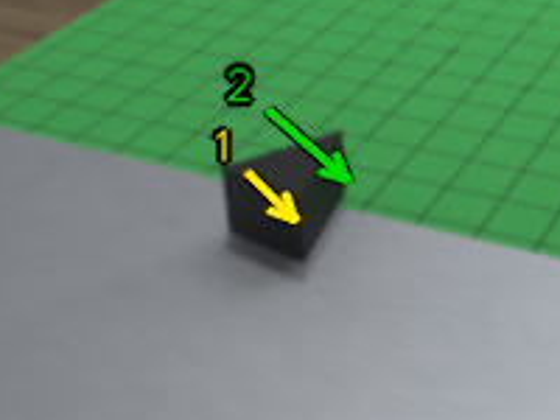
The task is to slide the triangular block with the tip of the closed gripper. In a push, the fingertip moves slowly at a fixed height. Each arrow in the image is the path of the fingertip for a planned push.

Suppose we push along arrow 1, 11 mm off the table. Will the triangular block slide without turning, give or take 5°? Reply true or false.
false
